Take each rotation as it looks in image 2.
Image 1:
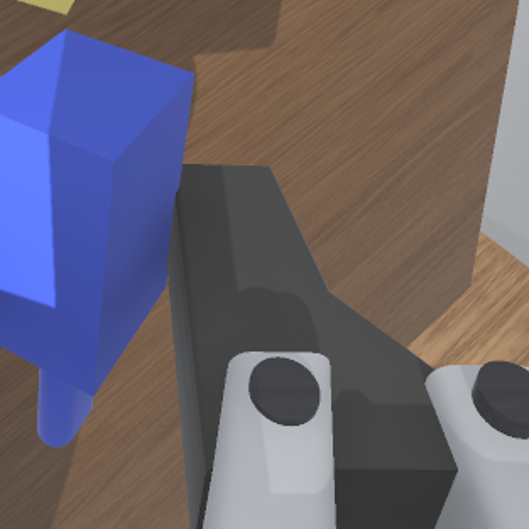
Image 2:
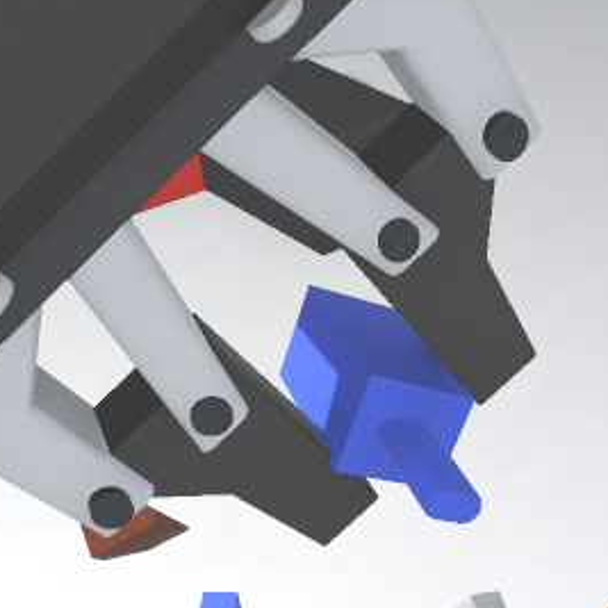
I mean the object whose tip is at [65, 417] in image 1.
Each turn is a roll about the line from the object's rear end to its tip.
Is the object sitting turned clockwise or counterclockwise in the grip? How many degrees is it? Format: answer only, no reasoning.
counterclockwise, 29.9 degrees
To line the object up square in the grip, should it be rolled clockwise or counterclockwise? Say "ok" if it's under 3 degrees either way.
clockwise
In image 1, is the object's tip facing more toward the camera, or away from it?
away
